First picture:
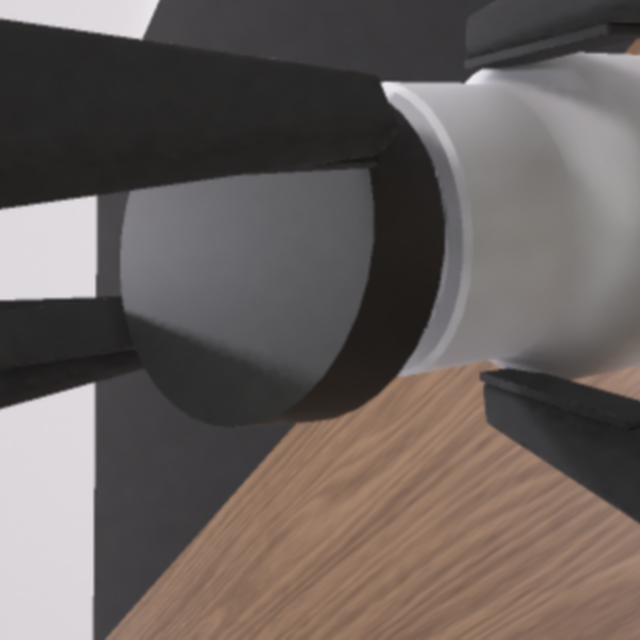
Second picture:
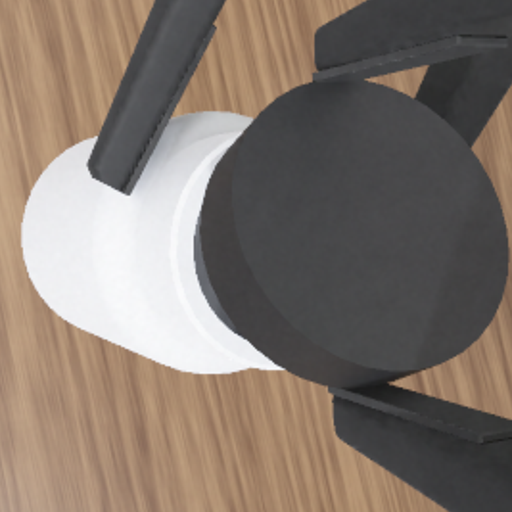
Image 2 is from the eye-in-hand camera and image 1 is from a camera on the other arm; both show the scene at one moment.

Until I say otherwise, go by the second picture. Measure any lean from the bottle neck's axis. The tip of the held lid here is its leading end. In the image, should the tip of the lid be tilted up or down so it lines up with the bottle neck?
up

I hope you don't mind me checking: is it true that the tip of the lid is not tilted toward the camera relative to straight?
Yes

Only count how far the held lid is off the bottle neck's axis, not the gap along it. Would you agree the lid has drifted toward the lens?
No

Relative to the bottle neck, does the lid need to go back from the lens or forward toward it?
Forward toward the lens, 2.1 mm.

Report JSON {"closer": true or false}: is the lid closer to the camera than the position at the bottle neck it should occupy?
{"closer": false}

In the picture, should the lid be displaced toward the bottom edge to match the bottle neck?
Yes
